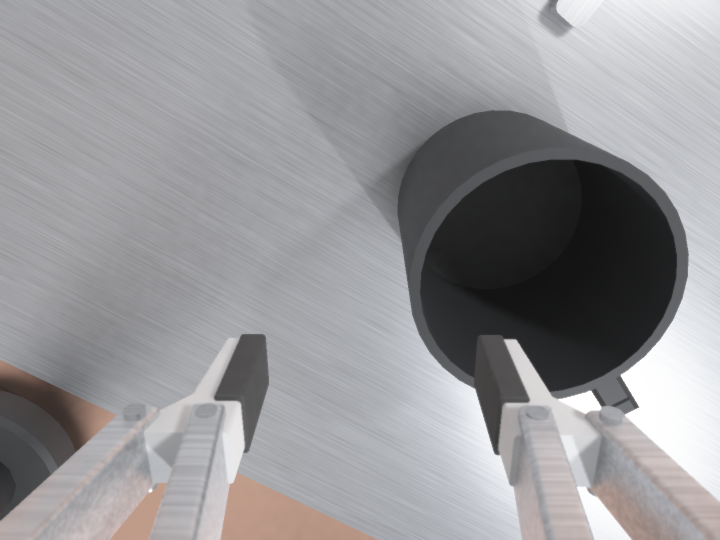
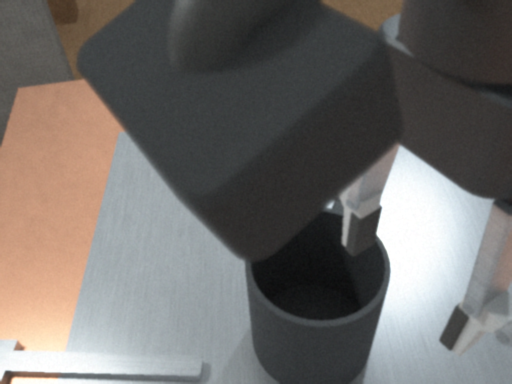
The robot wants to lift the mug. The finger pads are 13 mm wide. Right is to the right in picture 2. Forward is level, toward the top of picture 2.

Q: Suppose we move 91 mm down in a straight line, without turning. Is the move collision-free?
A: Yes.
